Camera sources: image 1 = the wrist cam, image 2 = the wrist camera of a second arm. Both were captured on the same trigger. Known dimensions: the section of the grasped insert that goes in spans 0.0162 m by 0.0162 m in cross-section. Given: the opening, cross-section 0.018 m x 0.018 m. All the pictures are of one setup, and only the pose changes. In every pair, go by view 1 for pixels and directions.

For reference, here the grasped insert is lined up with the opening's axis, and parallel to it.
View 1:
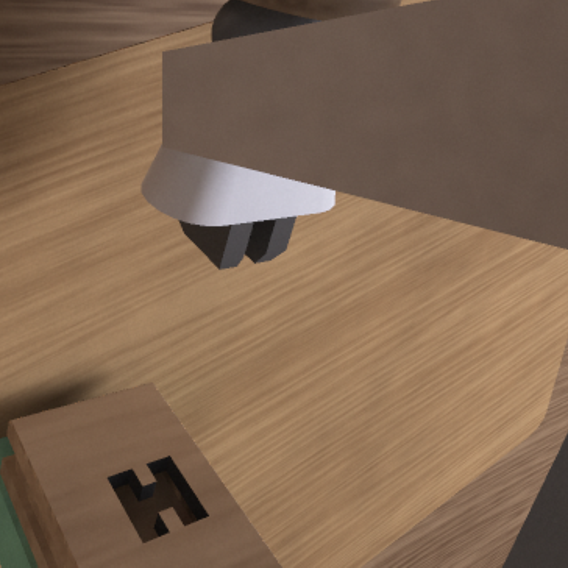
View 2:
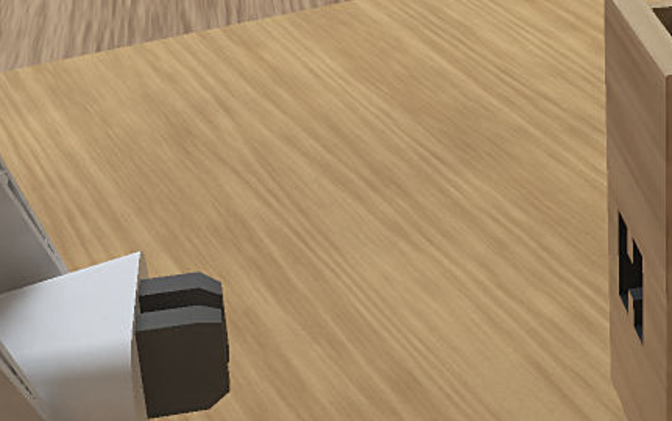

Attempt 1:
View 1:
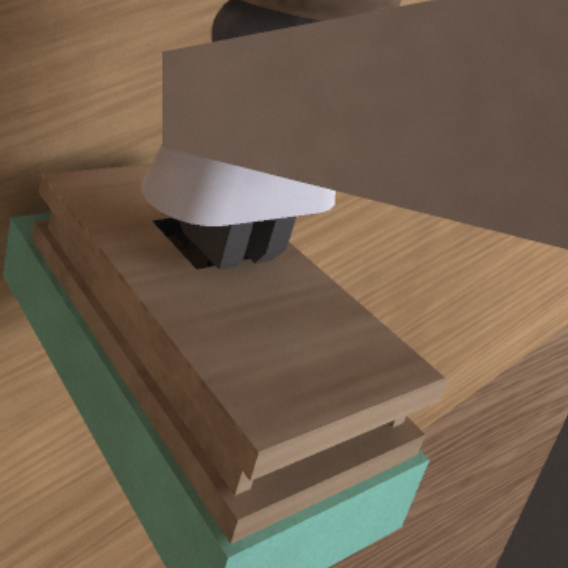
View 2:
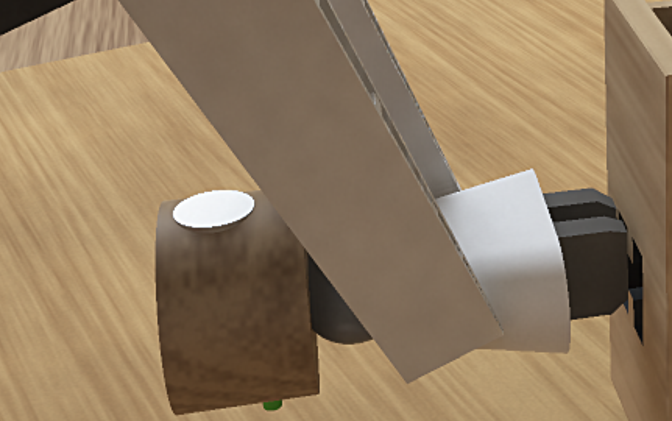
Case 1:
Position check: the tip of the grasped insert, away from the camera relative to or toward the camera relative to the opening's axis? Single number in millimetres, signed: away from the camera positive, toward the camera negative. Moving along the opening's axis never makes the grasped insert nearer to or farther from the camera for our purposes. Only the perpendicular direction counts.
-4.6
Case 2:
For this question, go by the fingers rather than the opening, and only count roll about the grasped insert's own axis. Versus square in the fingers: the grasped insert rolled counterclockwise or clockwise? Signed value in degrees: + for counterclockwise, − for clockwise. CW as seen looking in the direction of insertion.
0
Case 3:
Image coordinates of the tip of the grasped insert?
(226, 246)
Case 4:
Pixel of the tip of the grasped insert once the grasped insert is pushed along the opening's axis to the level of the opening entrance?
(225, 254)

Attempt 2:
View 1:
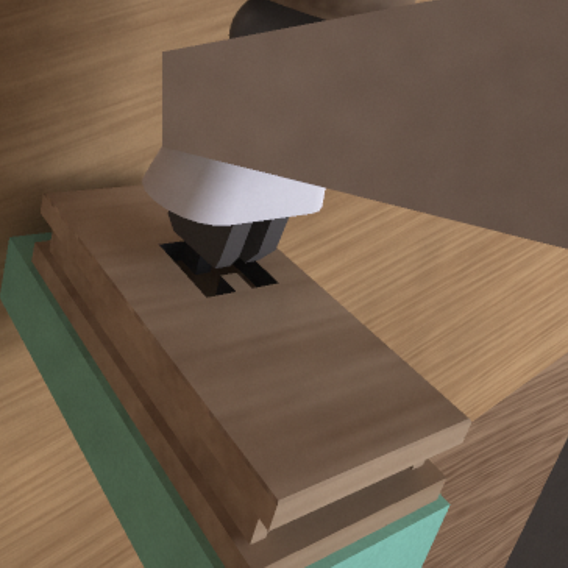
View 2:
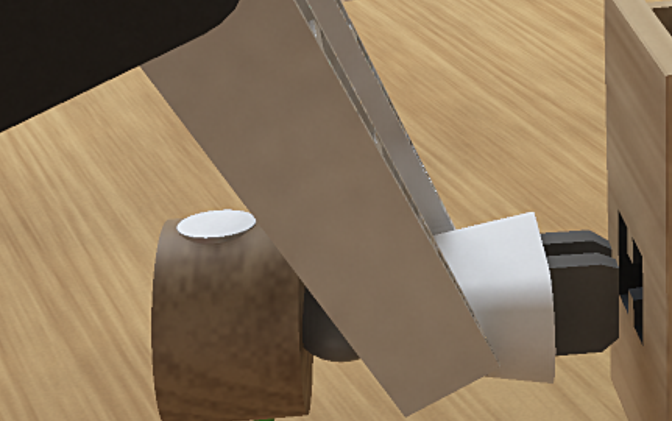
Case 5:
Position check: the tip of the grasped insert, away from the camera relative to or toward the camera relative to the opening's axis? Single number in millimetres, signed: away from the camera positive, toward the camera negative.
1.4
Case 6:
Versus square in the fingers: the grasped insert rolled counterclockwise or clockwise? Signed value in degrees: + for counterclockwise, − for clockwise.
7
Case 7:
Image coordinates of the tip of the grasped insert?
(216, 245)
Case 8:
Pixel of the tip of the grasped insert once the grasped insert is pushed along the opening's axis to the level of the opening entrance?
(213, 258)
